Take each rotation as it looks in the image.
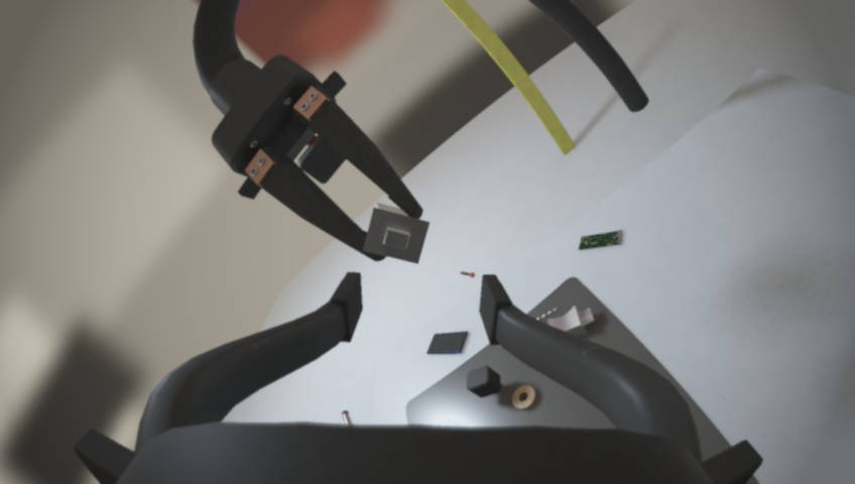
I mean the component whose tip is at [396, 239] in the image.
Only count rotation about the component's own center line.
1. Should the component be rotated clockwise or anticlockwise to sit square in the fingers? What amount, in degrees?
26 degrees clockwise
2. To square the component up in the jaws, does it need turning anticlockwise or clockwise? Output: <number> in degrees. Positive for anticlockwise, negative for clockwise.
-26
